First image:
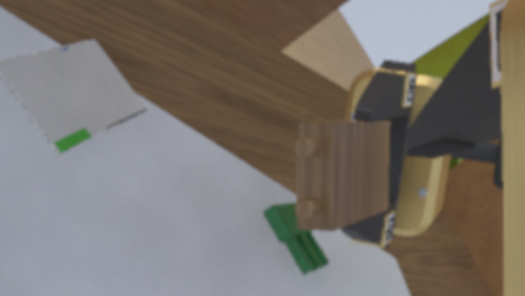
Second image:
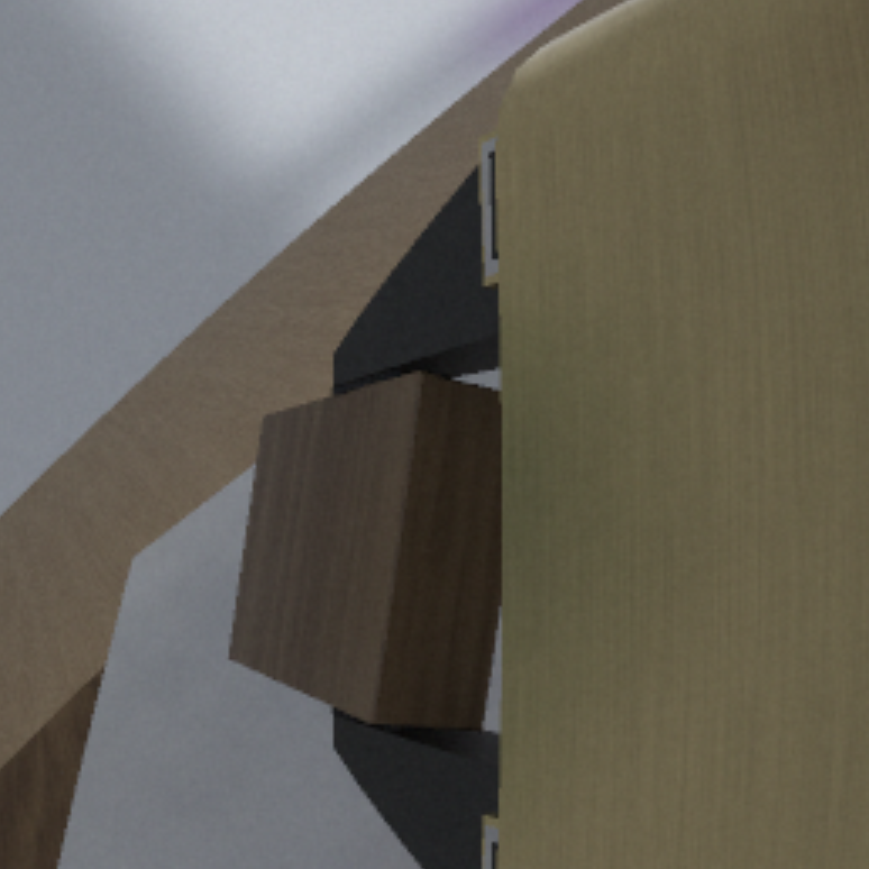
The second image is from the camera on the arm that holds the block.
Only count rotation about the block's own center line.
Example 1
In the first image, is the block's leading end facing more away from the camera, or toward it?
Toward

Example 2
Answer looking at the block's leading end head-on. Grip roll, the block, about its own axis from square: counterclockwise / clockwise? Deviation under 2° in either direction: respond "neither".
Counterclockwise

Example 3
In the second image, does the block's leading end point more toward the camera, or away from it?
Away
